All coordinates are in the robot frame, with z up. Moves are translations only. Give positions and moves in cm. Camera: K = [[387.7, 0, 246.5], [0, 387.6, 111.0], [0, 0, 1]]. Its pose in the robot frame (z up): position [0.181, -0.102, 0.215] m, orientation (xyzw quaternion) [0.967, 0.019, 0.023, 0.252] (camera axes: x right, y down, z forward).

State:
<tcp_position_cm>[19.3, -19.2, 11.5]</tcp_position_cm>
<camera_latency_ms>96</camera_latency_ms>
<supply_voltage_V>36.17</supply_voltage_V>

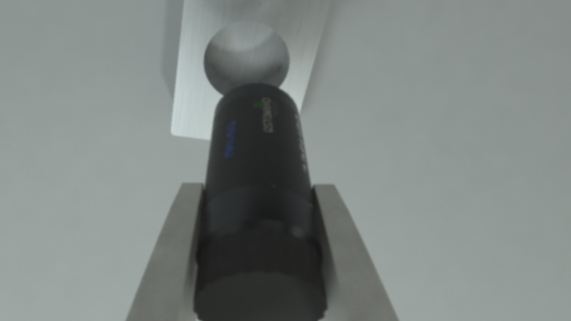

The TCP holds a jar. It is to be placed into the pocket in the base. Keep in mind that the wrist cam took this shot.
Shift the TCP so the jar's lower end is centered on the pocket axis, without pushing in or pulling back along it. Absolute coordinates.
[19.0, -18.6, 11.5]

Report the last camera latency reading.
96 ms

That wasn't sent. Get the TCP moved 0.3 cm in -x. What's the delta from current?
[-0.3, 0.0, 0.0]
